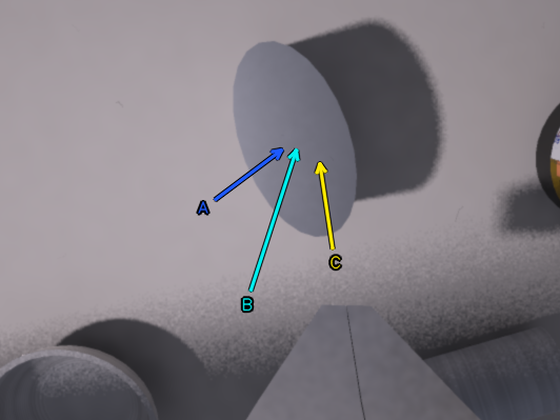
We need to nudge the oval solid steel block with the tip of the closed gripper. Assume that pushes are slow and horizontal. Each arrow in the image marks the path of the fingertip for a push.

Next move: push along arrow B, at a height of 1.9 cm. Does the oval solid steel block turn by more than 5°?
Yes
